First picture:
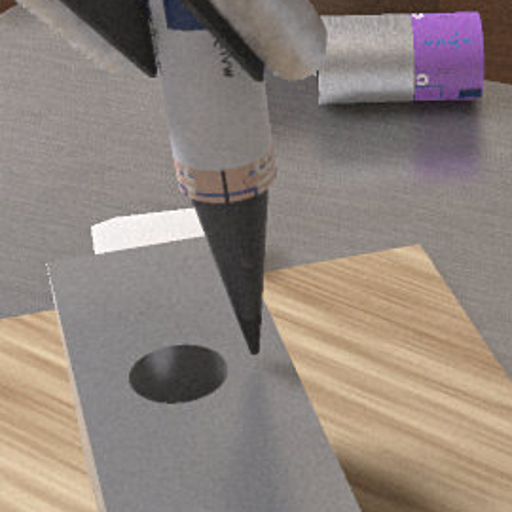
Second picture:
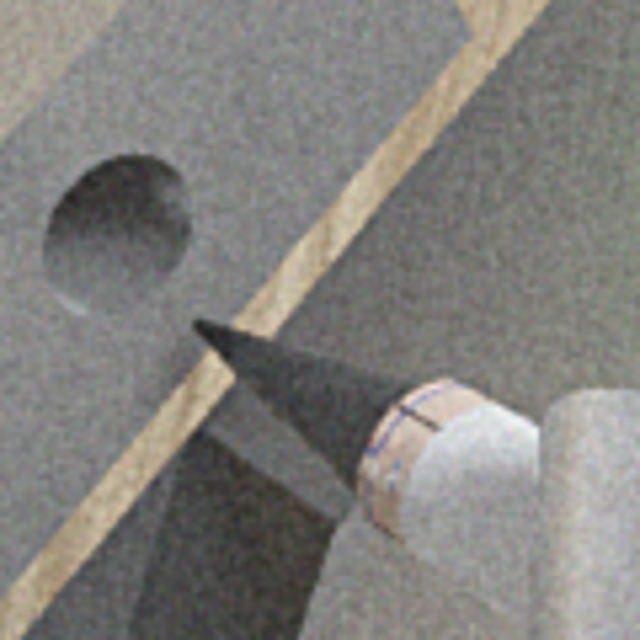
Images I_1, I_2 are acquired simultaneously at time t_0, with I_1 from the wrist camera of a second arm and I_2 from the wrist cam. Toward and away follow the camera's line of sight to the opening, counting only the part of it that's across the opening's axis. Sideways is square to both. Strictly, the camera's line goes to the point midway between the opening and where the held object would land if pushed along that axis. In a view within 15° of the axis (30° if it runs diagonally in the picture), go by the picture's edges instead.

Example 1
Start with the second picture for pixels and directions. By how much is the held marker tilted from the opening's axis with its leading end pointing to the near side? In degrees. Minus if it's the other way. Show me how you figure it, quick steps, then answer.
If it were straight, the held marker would be seen about 46° from end-on
It's seen about 43° from end-on
Its tail end leans 46 - 43 = 3° to the near side, so its leading end points to the far side
Final answer: -3
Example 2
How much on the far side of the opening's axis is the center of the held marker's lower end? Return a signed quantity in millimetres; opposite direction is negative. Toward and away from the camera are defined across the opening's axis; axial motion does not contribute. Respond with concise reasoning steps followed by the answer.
The second picture: leading end at (197, 324), opening at (120, 236)
The first picture: leading end at (254, 352), opening at (178, 373)
Let g be the gap along the axis, d the offset away from the second picture's camera, and s the offset downward in the second picture
s ≈ 2.9 mm
In the second picture it looks 10.2 mm out along the axis: 0.67 g + 0.74 d - 0.01 s = 10.2
In the first picture it looks 12.5 mm across the axis (right is positive): 0.96 d + 0.26 s = 12.5
Solving: g = 1.8 mm, d = 12.2 mm
Final answer: 12.2
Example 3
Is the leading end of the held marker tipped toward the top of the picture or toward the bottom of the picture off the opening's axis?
Down
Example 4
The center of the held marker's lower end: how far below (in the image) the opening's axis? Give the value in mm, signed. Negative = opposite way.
2.9
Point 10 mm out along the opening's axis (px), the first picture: (171, 322)
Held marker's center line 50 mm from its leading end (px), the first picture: (209, 63)
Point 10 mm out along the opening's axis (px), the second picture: (188, 280)
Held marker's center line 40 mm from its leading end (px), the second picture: (489, 499)
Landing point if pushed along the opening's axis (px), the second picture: (184, 316)
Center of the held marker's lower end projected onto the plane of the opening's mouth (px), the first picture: (255, 361)
